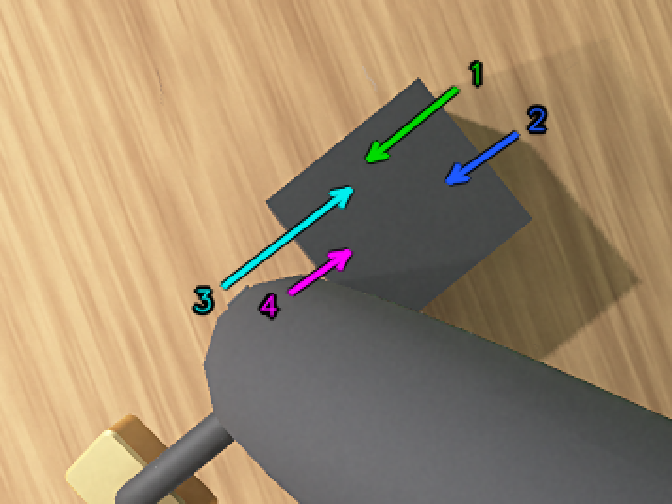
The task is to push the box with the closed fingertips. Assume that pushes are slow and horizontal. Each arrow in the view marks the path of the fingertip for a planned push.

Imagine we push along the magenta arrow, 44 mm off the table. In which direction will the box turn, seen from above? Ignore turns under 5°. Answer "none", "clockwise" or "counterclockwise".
none
